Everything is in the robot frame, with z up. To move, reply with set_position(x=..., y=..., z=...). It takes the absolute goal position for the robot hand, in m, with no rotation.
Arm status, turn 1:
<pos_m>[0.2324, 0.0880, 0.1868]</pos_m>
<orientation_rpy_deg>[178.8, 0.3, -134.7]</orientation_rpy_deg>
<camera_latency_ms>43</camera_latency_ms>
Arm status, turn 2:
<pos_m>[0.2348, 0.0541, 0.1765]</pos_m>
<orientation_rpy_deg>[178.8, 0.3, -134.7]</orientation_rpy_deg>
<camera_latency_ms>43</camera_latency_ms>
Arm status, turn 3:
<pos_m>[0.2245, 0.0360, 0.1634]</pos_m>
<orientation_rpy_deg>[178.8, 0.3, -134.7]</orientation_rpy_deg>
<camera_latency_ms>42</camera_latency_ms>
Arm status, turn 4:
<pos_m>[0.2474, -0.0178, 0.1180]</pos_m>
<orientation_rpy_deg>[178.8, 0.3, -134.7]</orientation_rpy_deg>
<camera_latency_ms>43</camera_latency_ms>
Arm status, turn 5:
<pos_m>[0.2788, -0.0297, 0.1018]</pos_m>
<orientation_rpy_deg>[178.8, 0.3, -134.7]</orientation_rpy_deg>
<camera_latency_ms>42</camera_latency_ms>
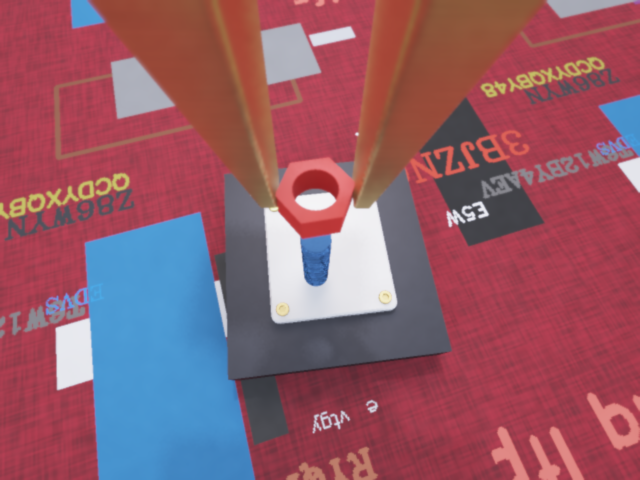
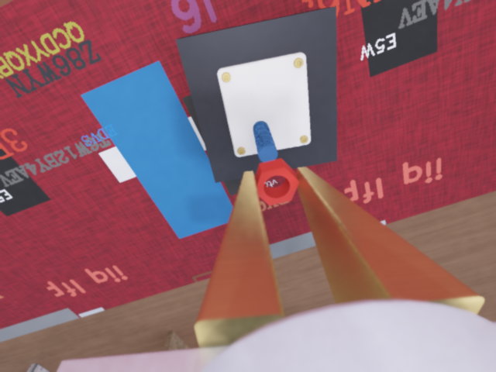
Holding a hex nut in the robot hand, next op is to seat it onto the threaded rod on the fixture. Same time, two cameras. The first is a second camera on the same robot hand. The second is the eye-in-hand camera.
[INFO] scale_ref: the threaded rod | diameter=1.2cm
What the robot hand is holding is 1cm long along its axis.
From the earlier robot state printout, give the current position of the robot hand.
[0.2788, -0.0297, 0.1018]
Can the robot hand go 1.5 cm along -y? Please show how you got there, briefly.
Now at [0.2788, -0.0297, 0.1018]
Move by [0.0000, -0.0150, 0.0000]
x: 0.2788 + 0.0000 = 0.2788
y: -0.0297 - 0.0150 = -0.0447
z: 0.1018 + 0.0000 = 0.1018
So: set_position(x=0.2788, y=-0.0447, z=0.1018)
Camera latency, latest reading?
42 ms
